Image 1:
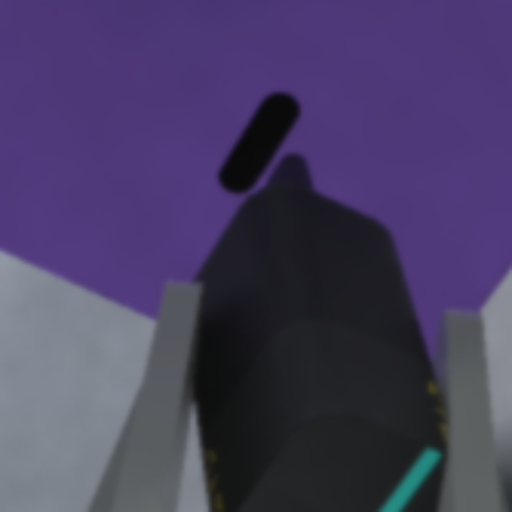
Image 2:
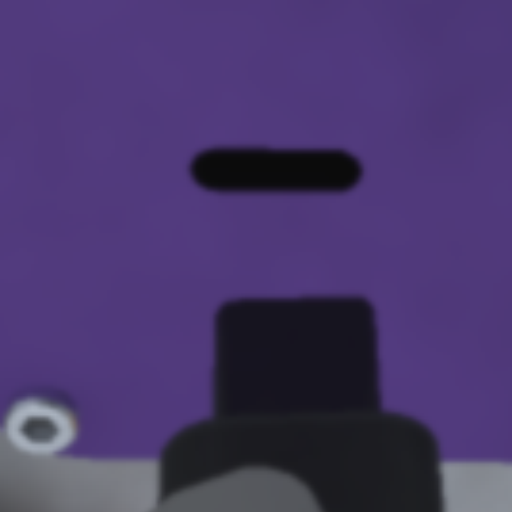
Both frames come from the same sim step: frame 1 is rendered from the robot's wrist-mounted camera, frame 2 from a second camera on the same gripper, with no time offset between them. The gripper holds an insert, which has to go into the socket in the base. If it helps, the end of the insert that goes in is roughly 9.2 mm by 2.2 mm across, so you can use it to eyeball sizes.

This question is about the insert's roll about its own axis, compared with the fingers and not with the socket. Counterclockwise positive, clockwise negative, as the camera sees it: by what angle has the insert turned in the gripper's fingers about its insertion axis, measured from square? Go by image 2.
-25°

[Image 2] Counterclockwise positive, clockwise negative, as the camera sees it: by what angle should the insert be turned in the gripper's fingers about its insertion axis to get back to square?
25°

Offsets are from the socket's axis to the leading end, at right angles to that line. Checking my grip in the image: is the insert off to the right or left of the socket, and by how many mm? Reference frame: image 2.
Right, 1.8 mm

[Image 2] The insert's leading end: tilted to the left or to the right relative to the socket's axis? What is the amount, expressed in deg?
left, 5°

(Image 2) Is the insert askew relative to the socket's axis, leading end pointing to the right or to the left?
left

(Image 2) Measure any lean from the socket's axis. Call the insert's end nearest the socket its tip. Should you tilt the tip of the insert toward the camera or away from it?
away
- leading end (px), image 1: [270, 199]
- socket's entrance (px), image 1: [258, 143]
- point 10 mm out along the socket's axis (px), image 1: [258, 205]
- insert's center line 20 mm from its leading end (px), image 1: [299, 334]
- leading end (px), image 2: [294, 310]
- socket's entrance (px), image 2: [276, 170]
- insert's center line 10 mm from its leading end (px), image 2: [298, 454]
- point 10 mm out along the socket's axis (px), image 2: [265, 287]
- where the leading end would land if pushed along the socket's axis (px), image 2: [305, 172]
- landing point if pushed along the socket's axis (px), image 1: [270, 127]
